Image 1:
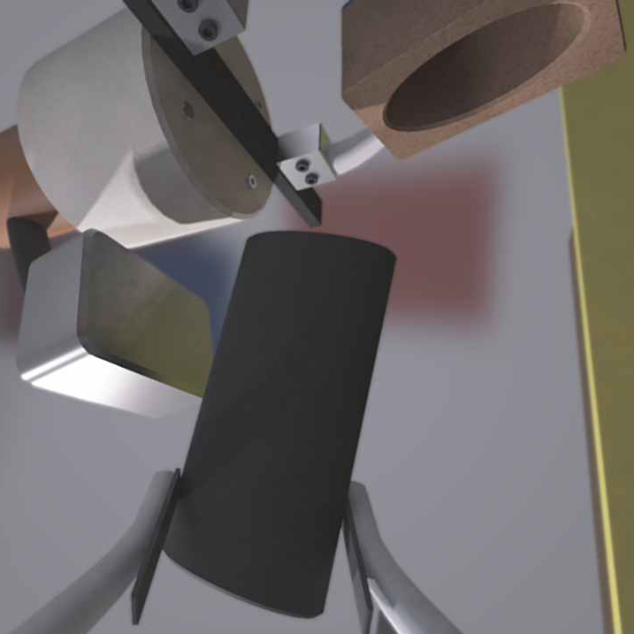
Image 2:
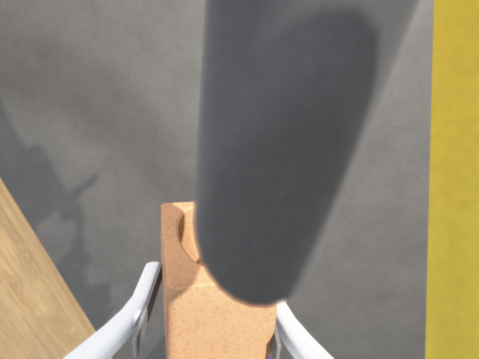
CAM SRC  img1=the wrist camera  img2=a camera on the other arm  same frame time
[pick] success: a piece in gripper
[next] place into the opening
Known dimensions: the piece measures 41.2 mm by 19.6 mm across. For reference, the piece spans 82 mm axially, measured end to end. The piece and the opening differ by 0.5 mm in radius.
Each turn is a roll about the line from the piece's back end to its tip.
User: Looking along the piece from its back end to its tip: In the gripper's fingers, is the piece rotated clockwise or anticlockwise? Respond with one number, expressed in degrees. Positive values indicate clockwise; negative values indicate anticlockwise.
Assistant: -23.0

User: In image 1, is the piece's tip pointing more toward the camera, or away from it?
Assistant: Away
